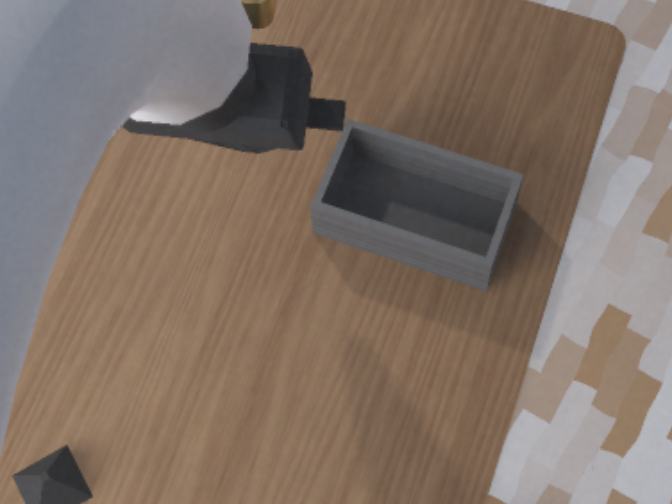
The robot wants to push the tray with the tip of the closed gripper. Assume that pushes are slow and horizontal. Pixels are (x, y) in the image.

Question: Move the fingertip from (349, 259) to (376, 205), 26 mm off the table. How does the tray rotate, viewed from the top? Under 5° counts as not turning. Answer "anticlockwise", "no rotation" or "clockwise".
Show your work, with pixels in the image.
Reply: In the image, it goes mostly up.
The center of mass is at (416, 207). Projected to the push's height, it's at (416, 196).
The push's line passes left of the center of mass.
Pushing up, left of the center of mass, turns it clockwise.
Answer: clockwise
